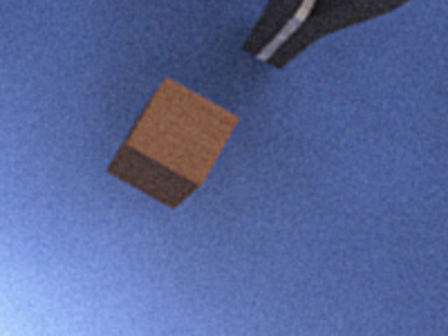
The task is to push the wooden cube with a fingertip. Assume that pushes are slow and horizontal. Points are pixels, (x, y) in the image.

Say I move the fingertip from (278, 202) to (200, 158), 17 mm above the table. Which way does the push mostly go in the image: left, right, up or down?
left

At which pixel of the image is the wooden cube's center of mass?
(169, 145)

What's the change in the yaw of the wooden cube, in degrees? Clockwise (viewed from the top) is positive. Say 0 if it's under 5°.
0
